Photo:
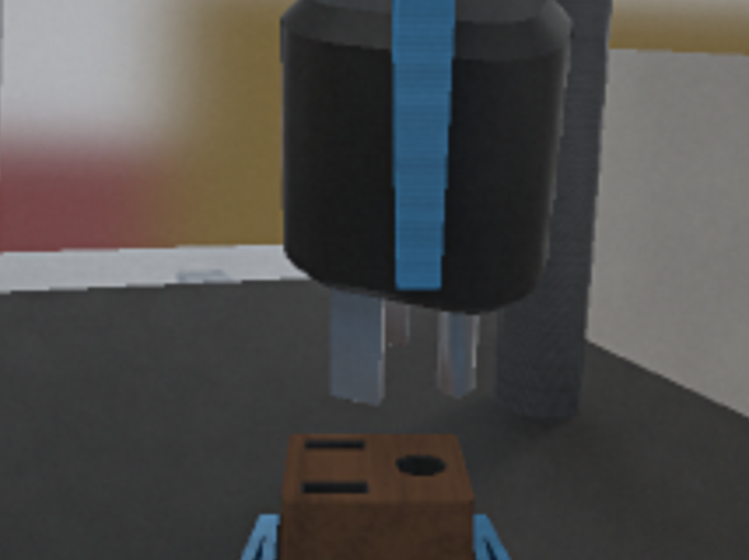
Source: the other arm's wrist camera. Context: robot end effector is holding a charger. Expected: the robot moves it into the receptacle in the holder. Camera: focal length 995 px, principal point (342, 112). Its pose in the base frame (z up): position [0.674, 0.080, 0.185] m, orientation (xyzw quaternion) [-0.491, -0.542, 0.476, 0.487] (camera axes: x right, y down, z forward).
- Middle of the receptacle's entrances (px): (375, 464)
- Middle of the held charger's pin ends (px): (409, 377)
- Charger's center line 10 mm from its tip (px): (412, 311)
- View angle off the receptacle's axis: 66°
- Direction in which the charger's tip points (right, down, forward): [-0.01, 0.92, 0.39]
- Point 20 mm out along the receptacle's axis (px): (375, 311)
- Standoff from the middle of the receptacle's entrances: 11 mm
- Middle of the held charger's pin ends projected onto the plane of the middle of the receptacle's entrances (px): (408, 464)

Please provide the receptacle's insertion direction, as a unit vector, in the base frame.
[0.00, 0.06, -1.00]

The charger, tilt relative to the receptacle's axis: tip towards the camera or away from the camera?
Away

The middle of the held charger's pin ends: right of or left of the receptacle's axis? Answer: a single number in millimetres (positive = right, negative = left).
4

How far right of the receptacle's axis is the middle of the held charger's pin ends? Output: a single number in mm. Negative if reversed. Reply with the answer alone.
4

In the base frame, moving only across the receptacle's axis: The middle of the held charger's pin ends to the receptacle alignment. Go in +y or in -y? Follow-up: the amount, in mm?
-y, 4 mm

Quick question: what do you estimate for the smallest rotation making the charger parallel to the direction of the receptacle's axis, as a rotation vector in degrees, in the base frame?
[2, -19, -1]

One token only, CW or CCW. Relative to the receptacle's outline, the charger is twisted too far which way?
CW
